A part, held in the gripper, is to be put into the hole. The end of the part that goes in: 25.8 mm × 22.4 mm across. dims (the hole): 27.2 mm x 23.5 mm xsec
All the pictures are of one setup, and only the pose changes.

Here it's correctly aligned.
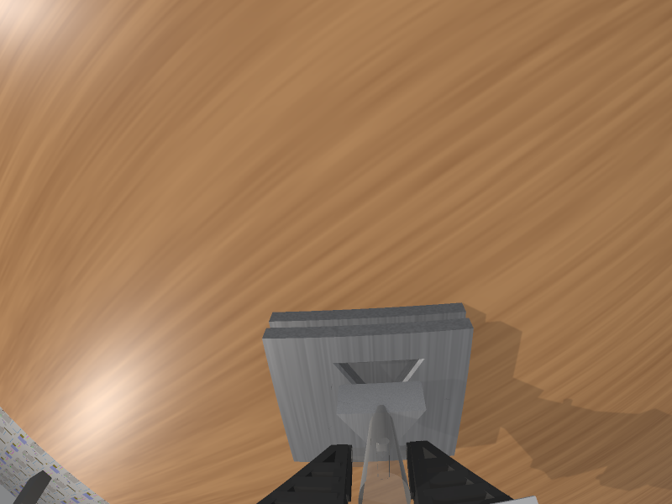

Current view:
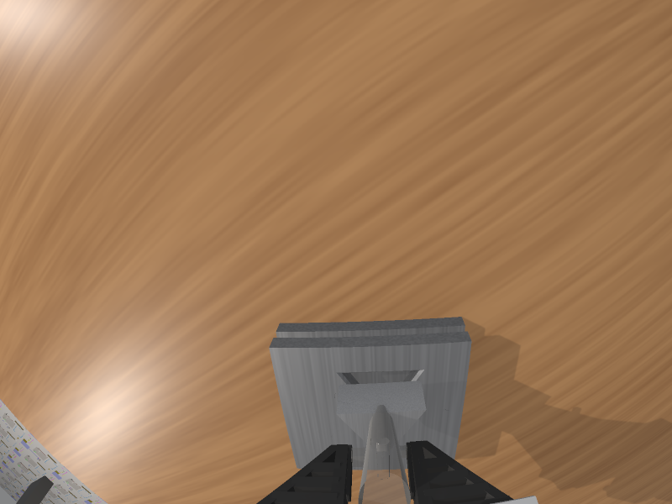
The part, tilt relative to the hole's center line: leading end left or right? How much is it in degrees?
left, 1°

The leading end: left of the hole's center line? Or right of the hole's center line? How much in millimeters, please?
0 mm

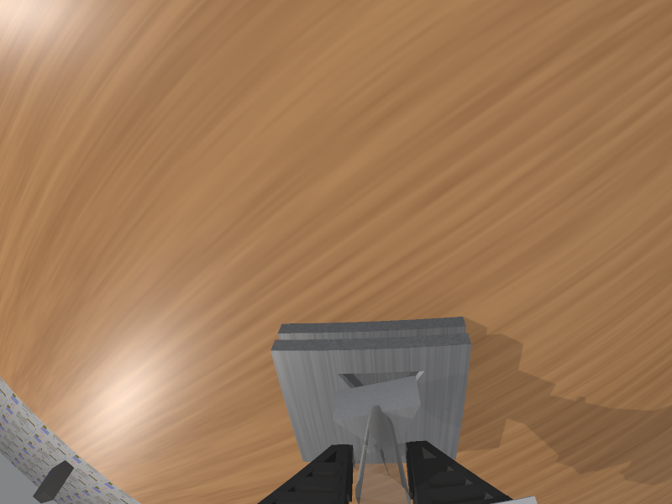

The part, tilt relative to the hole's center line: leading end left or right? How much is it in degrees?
left, 3°

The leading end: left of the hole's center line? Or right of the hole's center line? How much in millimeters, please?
0 mm

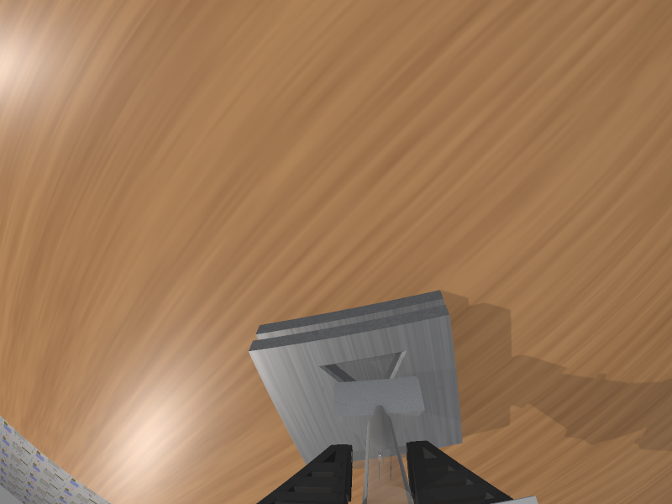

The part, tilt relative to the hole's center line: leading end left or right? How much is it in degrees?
left, 3°

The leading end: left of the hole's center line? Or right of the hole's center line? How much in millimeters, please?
right, 3 mm

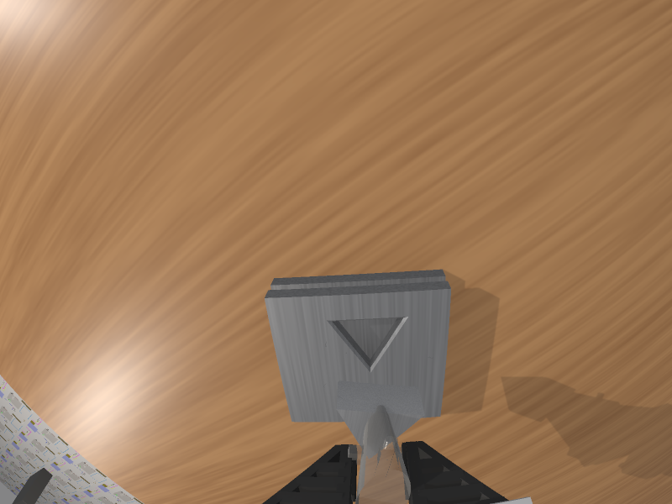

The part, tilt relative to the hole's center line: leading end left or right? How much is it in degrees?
left, 2°

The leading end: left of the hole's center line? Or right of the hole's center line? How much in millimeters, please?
right, 2 mm

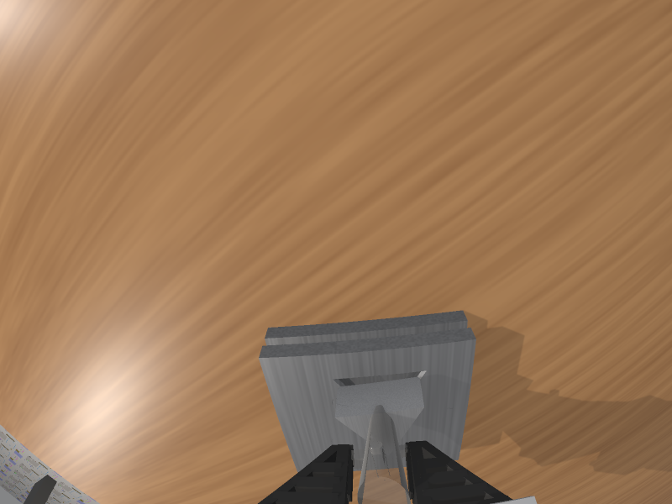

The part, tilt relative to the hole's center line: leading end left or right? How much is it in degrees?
right, 2°

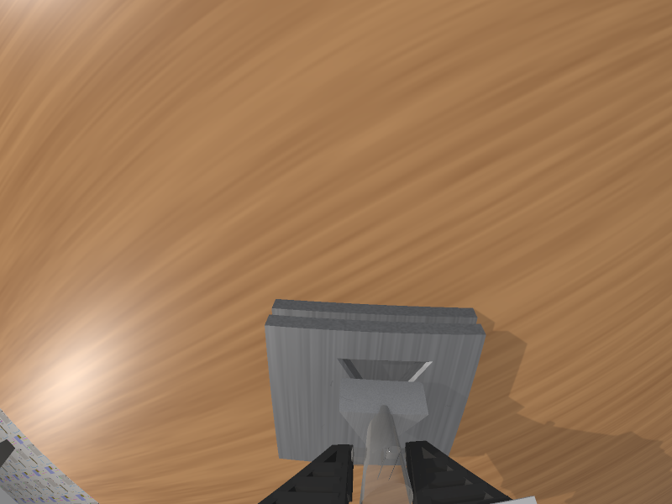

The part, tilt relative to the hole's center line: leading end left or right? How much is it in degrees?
left, 1°

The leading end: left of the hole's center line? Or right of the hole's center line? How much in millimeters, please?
left, 2 mm
